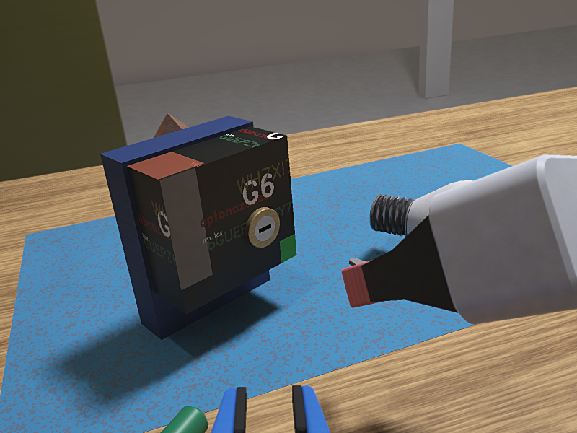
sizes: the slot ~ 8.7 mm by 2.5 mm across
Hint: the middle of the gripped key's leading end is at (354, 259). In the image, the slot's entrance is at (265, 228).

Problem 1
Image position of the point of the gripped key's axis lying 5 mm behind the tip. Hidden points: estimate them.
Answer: (359, 263)
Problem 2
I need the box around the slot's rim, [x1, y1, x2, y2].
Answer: [258, 223, 271, 233]
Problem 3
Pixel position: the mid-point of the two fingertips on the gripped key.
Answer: (381, 280)
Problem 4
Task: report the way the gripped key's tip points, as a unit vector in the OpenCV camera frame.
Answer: [-0.32, -0.25, 0.92]
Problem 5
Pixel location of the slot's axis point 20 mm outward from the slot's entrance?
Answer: (290, 239)
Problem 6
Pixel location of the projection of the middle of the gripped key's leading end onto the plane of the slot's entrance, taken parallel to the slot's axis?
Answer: (265, 222)
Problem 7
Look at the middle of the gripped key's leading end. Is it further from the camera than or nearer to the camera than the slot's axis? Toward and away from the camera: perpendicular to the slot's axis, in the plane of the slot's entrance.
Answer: Nearer
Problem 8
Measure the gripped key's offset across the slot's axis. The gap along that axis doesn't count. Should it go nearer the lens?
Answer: No
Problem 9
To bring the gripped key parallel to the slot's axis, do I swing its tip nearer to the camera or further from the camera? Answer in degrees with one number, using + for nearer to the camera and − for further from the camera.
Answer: +24
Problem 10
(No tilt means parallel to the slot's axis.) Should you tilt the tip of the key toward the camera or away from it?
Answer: toward
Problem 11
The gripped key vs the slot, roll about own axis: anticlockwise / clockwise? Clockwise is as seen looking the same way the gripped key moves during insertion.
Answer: Clockwise
